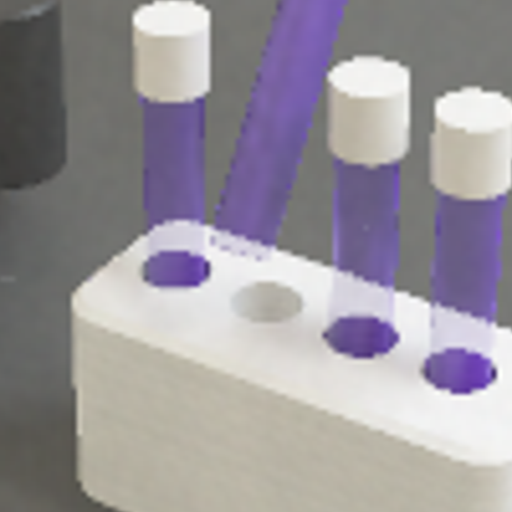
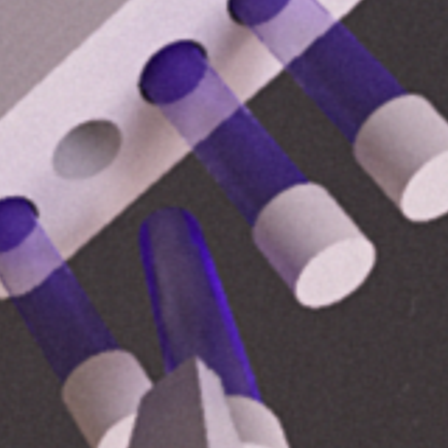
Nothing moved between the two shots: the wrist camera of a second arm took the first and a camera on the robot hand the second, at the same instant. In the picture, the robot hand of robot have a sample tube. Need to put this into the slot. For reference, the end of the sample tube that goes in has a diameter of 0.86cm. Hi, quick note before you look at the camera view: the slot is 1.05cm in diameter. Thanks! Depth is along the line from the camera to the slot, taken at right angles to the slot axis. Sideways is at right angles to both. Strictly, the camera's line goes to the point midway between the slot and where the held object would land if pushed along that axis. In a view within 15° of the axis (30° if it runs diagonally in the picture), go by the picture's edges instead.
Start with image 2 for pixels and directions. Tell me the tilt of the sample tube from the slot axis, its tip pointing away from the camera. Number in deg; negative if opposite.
33.8

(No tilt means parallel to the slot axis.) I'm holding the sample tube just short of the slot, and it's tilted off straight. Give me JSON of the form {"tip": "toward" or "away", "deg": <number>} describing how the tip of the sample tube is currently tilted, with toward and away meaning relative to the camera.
{"tip": "away", "deg": 33.8}

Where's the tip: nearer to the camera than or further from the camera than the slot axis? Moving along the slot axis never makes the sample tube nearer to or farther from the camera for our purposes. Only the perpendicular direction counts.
Further

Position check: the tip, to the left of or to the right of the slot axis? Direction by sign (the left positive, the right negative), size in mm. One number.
-2.3

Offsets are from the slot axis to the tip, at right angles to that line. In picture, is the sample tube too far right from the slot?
Yes

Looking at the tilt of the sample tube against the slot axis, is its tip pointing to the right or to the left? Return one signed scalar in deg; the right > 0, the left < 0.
6.7

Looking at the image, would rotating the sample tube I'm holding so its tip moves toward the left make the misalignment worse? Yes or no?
No

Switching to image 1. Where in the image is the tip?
[238, 253]

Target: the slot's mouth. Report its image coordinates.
[266, 302]

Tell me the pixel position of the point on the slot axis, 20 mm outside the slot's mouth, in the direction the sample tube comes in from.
[267, 181]

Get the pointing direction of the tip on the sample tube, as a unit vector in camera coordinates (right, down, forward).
[-0.28, 0.96, 0.09]

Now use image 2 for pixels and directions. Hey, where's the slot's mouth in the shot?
[87, 150]

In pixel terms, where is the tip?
[169, 235]

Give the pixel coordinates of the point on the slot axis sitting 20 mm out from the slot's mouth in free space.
[154, 245]

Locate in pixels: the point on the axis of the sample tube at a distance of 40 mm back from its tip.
[202, 351]

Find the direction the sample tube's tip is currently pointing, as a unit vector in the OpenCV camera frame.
[0.00, -0.38, 0.93]

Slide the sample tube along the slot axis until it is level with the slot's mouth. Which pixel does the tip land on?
[125, 174]

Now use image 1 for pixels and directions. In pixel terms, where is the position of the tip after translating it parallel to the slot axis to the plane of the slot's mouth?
[238, 335]

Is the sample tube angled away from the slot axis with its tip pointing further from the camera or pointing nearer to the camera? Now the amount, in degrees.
Nearer, 30.9°
